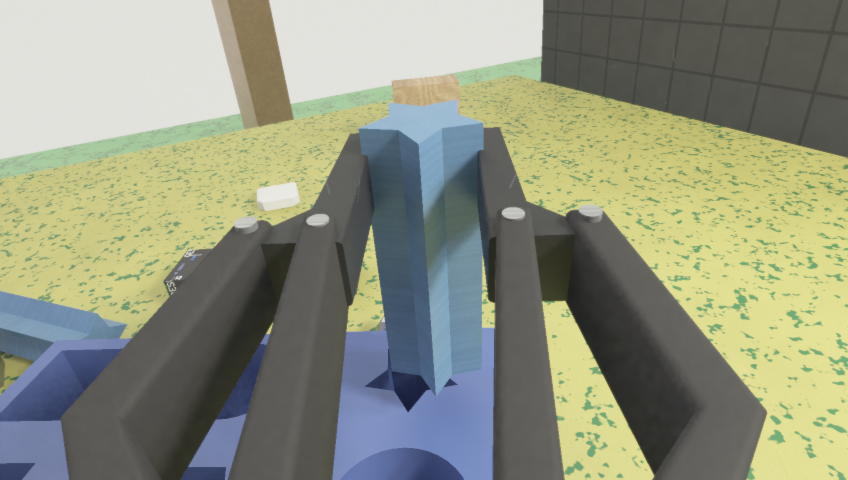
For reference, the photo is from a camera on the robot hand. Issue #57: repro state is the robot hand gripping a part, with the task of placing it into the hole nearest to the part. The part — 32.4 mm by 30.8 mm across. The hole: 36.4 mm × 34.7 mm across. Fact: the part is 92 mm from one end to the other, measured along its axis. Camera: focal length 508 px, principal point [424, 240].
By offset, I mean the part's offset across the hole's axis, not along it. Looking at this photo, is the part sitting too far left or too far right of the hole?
It's sitting too far right.

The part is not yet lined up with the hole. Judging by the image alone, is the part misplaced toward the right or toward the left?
Toward the right

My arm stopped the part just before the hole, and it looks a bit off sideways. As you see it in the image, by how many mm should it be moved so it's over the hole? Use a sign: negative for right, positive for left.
+10.0 mm

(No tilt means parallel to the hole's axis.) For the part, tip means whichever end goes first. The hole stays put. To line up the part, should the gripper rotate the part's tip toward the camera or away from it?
Rotate the tip 5° toward the camera.

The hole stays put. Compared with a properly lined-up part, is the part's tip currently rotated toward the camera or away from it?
The tip is rotated 5° away from the camera.

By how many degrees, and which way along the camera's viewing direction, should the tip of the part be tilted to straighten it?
5° toward the camera

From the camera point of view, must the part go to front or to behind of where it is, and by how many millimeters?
To behind, 8.2 mm
